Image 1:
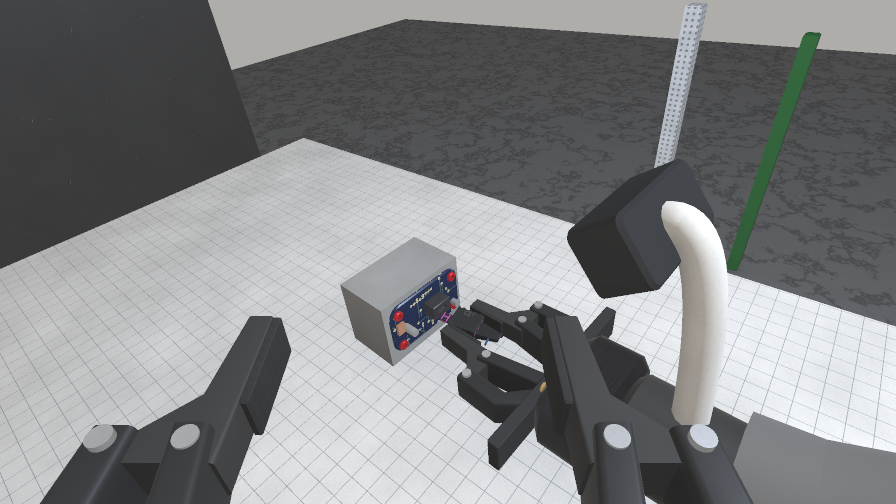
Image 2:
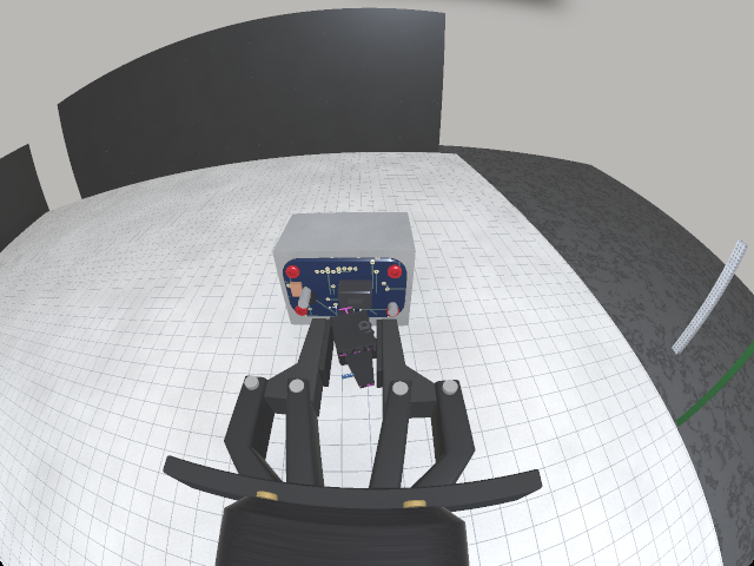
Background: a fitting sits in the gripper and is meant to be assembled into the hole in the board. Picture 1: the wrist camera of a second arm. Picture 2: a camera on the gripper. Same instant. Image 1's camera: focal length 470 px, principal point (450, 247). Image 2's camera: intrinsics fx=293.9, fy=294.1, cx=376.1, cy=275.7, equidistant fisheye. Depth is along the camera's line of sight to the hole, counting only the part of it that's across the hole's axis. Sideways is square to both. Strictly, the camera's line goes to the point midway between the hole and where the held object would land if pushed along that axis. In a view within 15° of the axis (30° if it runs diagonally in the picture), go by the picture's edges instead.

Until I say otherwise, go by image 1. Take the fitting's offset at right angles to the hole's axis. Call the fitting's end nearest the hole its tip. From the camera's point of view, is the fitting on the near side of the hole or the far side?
The near side.

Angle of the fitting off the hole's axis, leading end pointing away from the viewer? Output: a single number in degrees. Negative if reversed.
-14

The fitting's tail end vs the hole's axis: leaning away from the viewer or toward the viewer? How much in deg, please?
Away, 14 degrees

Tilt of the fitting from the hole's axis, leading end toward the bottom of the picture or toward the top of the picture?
Down

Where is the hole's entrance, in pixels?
(442, 308)

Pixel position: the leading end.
(442, 316)

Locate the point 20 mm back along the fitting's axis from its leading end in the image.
(474, 328)

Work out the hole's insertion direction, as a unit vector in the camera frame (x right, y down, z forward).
[-0.73, -0.35, 0.58]

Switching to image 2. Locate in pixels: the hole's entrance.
(354, 301)

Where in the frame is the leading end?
(345, 309)

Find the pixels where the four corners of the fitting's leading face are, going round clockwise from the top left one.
(338, 309), (352, 306), (352, 309), (338, 311)

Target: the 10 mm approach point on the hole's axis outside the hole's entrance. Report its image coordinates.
(353, 318)

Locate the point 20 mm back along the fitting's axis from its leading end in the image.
(356, 349)

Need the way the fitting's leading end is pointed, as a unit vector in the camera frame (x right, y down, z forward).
[-0.27, -0.67, 0.69]

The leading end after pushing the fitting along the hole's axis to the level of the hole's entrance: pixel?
(346, 303)

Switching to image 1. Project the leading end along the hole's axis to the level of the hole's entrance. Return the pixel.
(438, 313)
